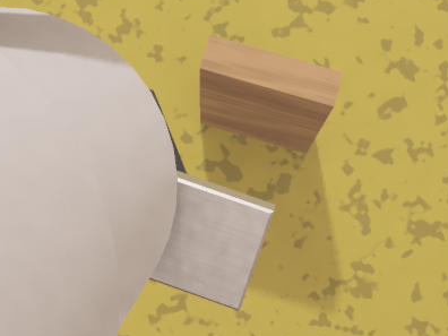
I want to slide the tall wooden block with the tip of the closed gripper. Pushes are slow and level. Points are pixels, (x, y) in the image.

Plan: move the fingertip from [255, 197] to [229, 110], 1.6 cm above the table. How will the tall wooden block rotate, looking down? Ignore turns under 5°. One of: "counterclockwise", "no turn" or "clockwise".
clockwise

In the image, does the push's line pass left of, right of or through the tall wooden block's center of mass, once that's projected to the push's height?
Left of it

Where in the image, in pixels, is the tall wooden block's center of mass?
[263, 100]
